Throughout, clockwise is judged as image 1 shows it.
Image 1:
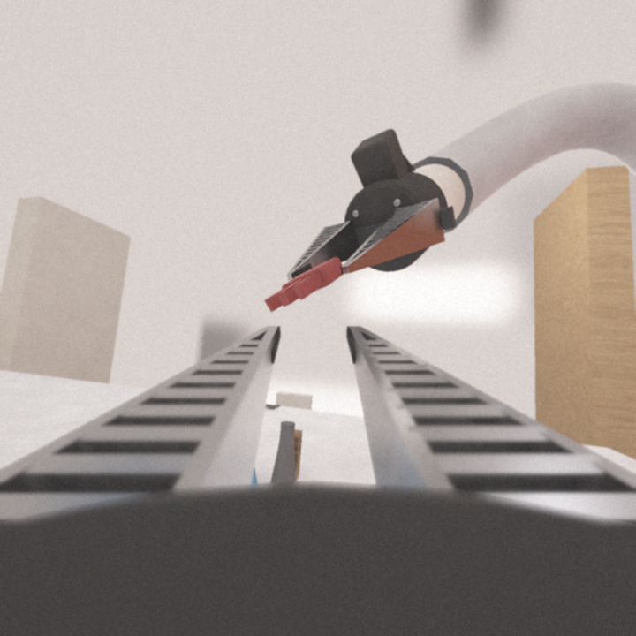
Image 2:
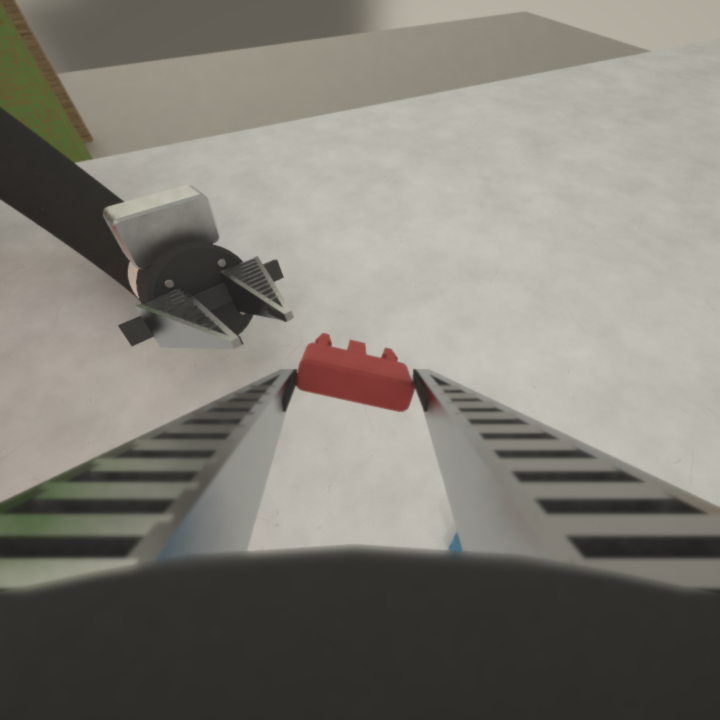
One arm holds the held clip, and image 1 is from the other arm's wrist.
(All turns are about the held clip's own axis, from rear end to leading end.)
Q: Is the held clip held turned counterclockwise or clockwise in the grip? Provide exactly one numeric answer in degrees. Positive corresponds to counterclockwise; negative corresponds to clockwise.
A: +14
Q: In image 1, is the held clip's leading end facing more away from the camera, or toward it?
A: Toward
